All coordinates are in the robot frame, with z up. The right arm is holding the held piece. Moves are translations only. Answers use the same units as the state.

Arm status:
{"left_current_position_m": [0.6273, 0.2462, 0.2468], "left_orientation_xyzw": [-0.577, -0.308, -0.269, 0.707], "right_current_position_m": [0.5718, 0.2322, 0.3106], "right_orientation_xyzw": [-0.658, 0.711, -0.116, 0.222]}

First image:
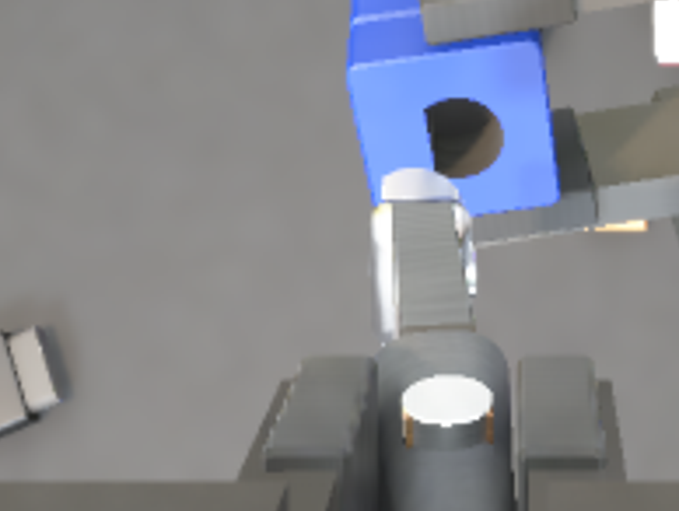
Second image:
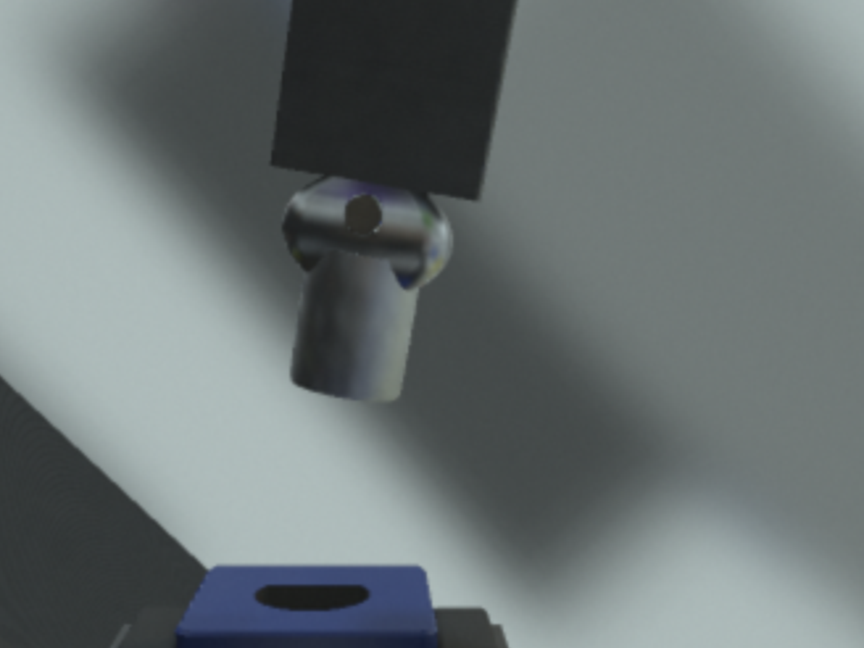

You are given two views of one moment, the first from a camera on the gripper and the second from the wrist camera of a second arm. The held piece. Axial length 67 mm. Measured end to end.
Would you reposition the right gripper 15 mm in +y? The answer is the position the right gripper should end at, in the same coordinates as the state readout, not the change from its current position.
[0.5718, 0.2472, 0.3106]
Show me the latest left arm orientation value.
[-0.577, -0.308, -0.269, 0.707]
